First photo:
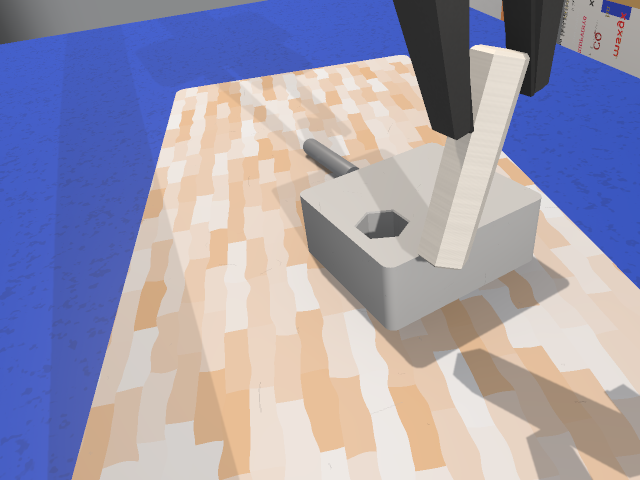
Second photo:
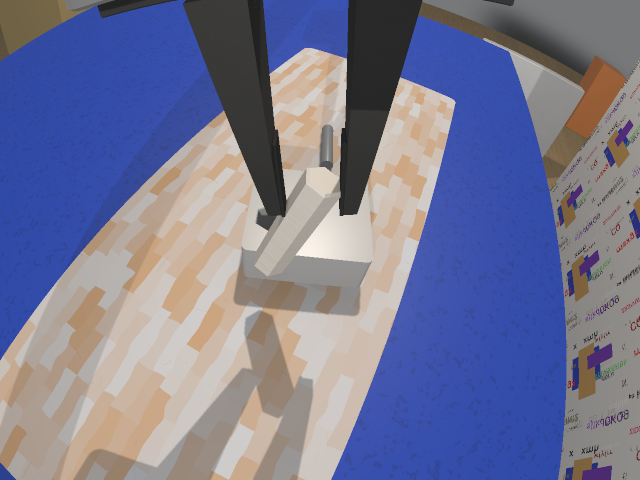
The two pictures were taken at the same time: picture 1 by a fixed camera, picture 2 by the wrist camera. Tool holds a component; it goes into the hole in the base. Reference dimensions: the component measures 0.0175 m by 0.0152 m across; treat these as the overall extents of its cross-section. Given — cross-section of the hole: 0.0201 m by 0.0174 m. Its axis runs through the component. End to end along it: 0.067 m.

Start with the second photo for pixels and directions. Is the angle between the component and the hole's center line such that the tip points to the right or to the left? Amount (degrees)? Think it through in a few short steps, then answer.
Tip at x=268, y=263
50 mm back along its center line: x=307, y=205
If it were straight, that would be at x=271, y=199
The difference has a component of 36.1 px to the right
At about 2.39 px/mm, that's 36.1 / 2.39 = 15.1 mm
Its top leans asin(15.1 / 50) = 18° that way, so its tip points to the left
So: left, 18°
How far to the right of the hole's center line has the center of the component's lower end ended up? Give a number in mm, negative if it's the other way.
-0.7
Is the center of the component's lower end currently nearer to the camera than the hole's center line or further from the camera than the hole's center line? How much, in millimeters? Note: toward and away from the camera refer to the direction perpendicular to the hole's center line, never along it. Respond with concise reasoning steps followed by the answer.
The second photo: tip at x=268, y=263, hole at x=272, y=217
The first photo: tip at x=441, y=259, hole at x=382, y=223
Let g be the gap along the axis, d the offset away from the second photo's camera, and s the offset to the right in the second photo
s ≈ -0.7 mm
In the second photo it looks -23.9 mm out along the axis: 0.63 g + 0.77 d = -23.9
In the first photo it looks 19.0 mm across the axis (right is positive): -0.6 d + 0.8 s = 19.0
Solving: g = 1.9 mm, d = -32.6 mm
So: nearer, 32.6 mm
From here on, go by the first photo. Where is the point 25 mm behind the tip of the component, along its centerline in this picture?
x=461, y=189
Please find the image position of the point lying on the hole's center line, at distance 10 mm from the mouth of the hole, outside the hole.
x=380, y=201
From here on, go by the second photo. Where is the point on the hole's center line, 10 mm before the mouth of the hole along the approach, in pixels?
x=272, y=206
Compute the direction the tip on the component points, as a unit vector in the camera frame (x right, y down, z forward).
[-0.44, 0.53, 0.73]
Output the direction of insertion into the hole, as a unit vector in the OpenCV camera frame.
[-0.14, 0.58, 0.80]
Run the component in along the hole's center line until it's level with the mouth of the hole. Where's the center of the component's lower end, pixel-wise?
x=268, y=265
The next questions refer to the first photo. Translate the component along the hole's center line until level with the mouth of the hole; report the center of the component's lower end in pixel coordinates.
x=441, y=264
